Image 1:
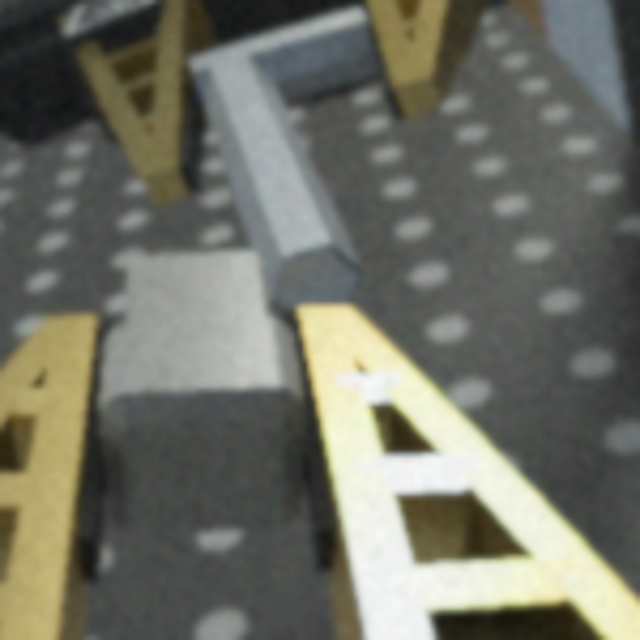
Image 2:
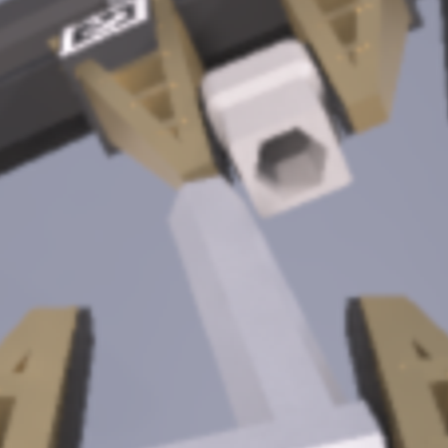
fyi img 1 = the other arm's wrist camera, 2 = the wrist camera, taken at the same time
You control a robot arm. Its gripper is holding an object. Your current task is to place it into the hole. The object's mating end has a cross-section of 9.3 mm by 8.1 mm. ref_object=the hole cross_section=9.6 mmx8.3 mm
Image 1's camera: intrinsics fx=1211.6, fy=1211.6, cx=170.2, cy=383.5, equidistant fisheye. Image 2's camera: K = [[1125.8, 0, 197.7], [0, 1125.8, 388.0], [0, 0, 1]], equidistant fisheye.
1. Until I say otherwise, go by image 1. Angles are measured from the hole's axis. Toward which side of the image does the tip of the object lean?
Right
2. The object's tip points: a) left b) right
b
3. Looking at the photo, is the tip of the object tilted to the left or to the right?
To the right.
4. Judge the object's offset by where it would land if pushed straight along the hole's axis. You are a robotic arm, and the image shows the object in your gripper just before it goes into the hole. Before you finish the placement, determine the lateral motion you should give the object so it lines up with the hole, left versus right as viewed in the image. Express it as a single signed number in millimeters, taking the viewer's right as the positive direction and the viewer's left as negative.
-11.2 mm
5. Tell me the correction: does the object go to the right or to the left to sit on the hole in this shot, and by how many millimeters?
To the left, 11.2 millimeters
